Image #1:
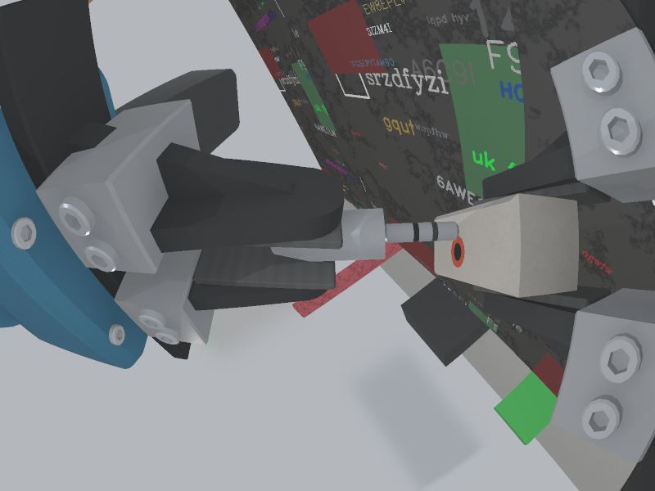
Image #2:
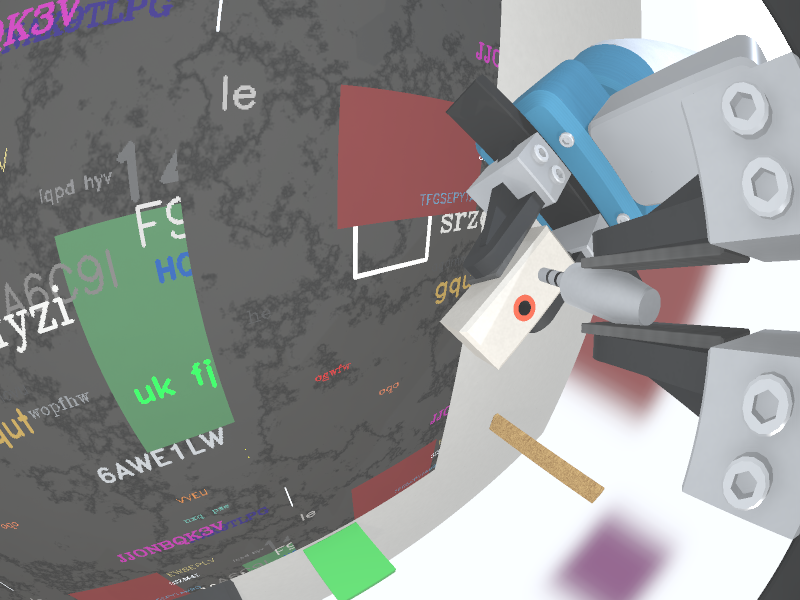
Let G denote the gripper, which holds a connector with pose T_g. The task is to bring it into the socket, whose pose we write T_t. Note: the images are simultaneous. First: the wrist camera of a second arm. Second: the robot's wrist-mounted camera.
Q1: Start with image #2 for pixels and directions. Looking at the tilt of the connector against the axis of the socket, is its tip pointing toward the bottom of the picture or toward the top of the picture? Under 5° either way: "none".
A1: up
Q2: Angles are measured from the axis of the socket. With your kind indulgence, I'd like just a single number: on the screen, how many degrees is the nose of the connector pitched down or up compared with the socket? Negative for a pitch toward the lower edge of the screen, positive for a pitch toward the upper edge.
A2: +7°
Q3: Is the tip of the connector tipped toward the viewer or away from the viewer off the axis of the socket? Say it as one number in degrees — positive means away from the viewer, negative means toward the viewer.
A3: 2
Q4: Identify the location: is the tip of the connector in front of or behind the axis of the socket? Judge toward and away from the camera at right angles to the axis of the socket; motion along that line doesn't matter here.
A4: behind
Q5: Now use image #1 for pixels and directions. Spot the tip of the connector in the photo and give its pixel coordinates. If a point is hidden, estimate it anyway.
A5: [457, 230]
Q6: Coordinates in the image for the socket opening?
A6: [457, 251]
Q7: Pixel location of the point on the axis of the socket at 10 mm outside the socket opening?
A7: [414, 252]
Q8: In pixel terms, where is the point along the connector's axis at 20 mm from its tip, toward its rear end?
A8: [350, 235]
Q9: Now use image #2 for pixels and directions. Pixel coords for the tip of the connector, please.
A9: [542, 274]
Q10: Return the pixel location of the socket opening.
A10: [524, 308]
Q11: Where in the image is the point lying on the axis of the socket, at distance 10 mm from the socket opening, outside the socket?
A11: [547, 313]
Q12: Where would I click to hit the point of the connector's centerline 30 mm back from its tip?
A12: [631, 301]
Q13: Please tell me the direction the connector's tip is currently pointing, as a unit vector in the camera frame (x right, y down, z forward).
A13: [-0.15, -0.22, 0.97]
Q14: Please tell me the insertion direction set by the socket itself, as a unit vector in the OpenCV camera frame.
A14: [-0.20, -0.10, 0.98]
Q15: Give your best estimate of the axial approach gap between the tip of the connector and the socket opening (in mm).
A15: 4 mm
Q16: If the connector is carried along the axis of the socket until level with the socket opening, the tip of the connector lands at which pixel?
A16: [533, 273]
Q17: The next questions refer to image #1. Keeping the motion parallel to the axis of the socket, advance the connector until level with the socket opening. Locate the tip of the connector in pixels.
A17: [475, 231]
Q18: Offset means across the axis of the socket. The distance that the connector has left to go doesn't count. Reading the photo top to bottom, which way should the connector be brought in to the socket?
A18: Toward the bottom
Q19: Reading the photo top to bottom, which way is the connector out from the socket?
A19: Toward the top
